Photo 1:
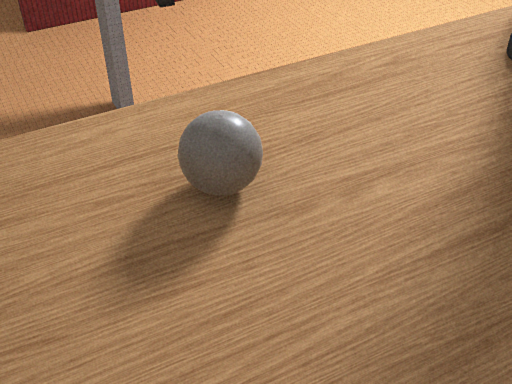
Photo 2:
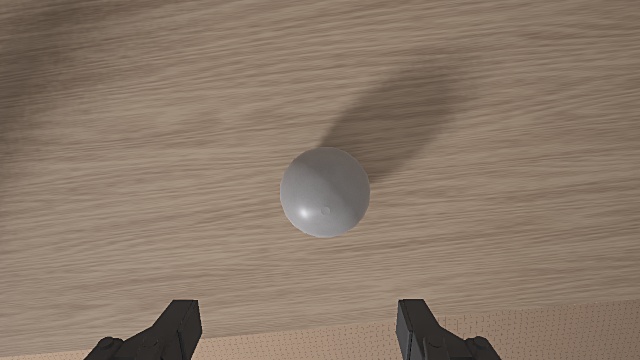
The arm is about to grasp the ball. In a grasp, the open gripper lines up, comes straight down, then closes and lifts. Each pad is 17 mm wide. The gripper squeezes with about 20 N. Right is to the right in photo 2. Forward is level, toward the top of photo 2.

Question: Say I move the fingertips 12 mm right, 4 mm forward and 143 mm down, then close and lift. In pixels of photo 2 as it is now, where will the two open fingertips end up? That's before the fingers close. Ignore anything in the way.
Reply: [274, 185] and [375, 185]

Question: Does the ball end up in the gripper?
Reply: Yes

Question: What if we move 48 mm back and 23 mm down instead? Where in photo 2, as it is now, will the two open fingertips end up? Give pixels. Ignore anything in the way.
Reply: [225, 359] and [380, 359]

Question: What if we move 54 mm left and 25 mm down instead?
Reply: [105, 279] and [273, 279]

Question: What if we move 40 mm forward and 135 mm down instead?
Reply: [254, 143] and [363, 143]

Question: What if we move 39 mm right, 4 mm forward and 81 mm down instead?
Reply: [304, 220] and [433, 219]
